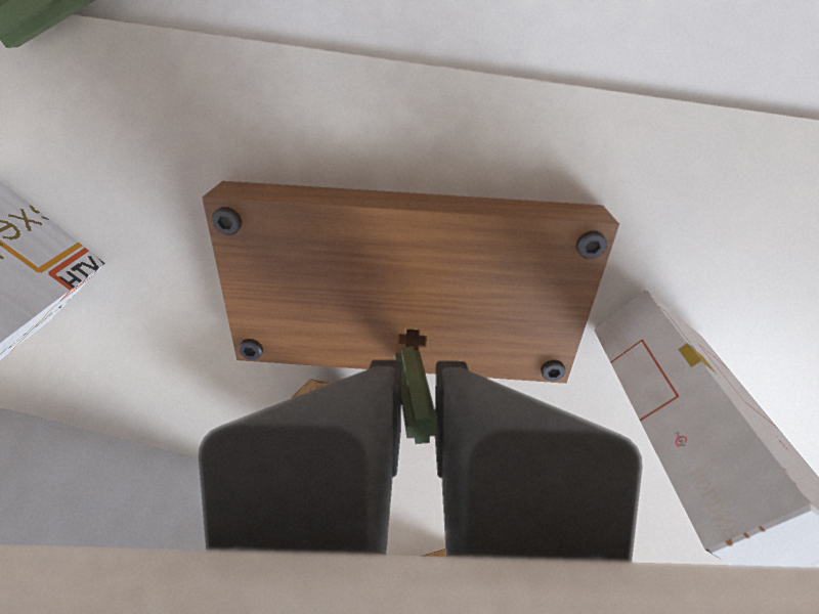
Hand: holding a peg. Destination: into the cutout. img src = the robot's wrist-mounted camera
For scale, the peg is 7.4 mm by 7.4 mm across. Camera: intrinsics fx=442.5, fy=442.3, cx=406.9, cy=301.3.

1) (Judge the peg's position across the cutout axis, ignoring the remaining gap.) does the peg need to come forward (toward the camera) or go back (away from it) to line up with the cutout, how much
forward, 4.8 mm
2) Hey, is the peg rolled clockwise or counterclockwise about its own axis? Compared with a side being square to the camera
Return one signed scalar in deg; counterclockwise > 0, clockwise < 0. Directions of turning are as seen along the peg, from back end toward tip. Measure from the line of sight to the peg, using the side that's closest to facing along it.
-9
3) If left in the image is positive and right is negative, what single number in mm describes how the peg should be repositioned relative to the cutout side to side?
-1.0 mm
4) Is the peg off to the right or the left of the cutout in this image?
The left
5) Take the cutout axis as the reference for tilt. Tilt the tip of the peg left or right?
Right
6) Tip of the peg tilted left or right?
Left
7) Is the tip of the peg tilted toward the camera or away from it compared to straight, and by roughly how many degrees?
Away from the camera, 8°
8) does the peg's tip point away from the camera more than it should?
yes
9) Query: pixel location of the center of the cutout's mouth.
x=412, y=340
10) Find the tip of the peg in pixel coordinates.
x=407, y=357
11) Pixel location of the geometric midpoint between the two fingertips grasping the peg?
x=418, y=398
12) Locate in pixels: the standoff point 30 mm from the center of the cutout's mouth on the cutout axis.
x=406, y=420
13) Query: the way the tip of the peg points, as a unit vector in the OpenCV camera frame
[-0.11, -0.43, 0.90]
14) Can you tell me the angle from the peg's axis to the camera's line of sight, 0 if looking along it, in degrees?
33
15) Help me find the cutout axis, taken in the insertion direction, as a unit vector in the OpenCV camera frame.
[0.05, -0.55, 0.84]
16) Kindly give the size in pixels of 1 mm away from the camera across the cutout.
2.7
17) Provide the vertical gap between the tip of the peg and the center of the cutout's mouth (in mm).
2.0
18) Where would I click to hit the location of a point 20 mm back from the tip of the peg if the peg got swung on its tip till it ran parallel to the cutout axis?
x=403, y=408
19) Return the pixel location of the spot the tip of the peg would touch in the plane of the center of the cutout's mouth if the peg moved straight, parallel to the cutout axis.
x=407, y=353
